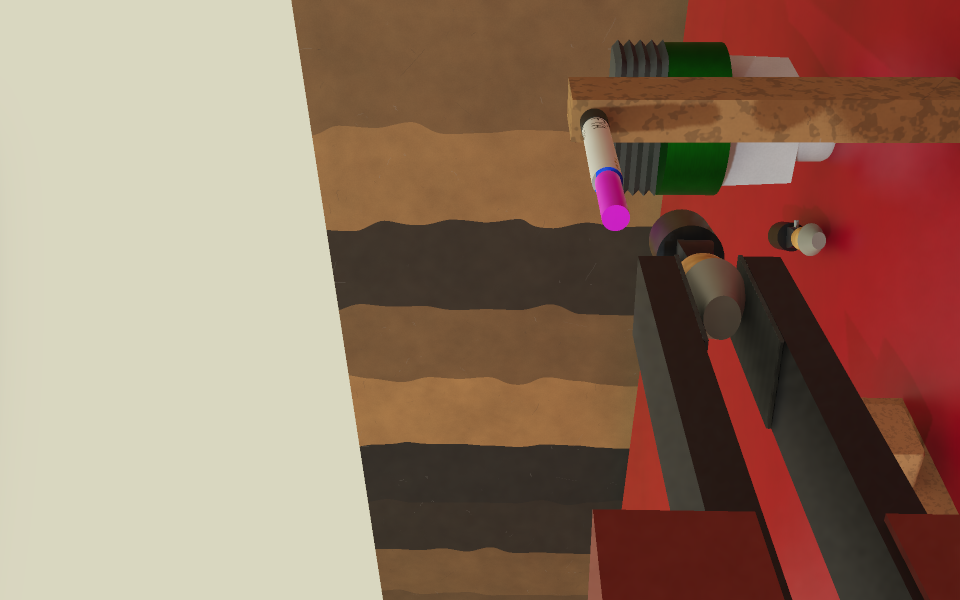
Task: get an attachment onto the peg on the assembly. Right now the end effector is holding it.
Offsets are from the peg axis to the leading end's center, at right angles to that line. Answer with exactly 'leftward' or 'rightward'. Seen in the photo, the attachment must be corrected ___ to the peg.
leftward
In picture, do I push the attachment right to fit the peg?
No
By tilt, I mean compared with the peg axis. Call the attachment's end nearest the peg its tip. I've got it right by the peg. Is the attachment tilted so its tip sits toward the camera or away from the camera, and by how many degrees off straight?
Tip away from the camera, 11.9°
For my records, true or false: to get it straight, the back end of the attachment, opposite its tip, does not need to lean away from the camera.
False
